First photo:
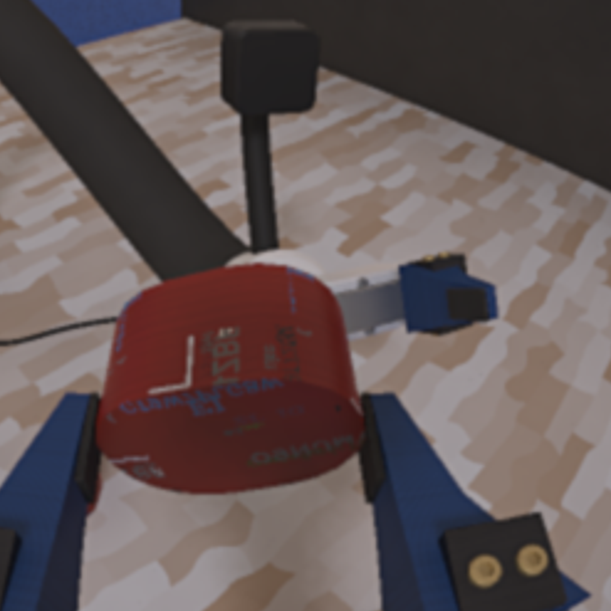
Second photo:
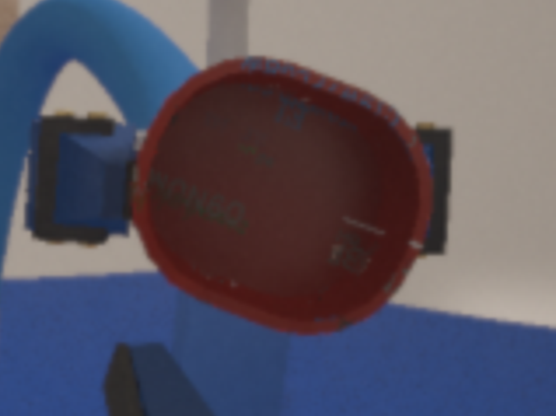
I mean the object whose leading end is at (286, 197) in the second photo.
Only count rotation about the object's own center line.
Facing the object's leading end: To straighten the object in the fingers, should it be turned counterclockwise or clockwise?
counterclockwise
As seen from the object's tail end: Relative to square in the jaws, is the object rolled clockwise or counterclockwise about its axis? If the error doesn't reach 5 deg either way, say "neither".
counterclockwise
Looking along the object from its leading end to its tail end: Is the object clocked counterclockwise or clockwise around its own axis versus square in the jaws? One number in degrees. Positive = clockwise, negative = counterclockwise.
18
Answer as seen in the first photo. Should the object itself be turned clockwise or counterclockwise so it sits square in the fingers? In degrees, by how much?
clockwise, 18 deg
